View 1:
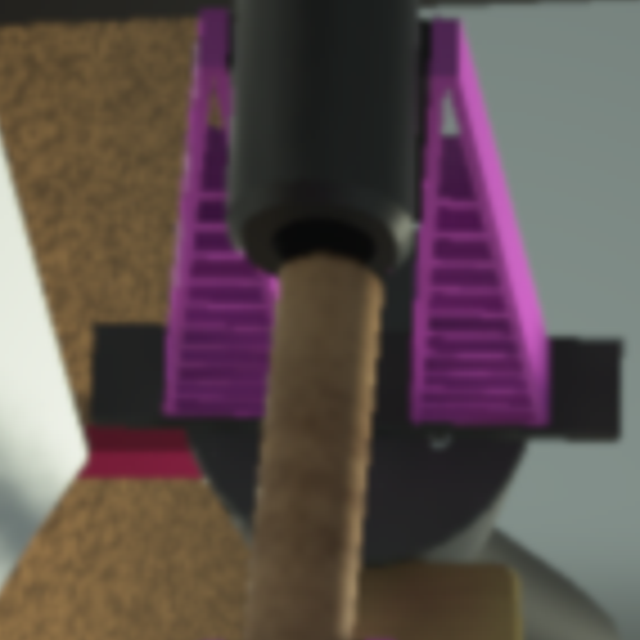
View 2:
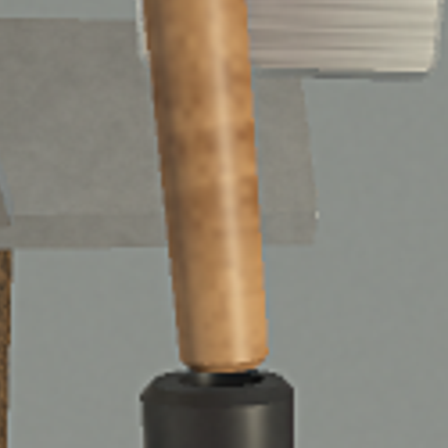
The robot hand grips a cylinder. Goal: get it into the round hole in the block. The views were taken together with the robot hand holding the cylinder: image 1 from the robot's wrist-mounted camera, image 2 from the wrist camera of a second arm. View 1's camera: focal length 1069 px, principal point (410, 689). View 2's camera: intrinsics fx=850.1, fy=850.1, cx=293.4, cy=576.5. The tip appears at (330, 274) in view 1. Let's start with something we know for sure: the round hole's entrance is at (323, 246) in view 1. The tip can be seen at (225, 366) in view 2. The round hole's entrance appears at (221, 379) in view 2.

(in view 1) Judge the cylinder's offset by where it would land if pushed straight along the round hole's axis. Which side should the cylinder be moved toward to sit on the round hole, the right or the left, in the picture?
left
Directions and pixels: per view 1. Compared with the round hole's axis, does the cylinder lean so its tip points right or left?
right
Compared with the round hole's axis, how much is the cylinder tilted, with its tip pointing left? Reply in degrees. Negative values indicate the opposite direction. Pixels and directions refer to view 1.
-3
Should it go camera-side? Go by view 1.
Yes.
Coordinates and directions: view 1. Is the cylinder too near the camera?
No
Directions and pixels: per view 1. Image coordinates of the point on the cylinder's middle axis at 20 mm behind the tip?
(314, 455)
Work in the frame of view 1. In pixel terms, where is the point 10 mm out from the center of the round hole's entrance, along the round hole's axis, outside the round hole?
(320, 337)
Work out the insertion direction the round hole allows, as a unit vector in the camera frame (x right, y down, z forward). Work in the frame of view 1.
[0.02, -0.99, 0.11]
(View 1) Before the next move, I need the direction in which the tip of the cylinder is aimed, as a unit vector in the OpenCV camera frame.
[0.08, -0.99, 0.12]
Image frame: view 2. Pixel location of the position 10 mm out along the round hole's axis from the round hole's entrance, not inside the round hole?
(218, 296)
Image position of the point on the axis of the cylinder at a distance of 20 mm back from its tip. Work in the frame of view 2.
(210, 188)
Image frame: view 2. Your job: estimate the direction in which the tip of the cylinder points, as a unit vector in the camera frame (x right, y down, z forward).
[0.05, 0.92, 0.39]
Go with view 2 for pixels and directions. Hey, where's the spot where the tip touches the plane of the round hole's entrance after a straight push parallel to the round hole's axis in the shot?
(225, 382)
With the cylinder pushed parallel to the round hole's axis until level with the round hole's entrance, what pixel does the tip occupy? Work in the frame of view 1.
(331, 257)
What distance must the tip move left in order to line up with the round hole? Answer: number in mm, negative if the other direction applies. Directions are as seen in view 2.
0.5
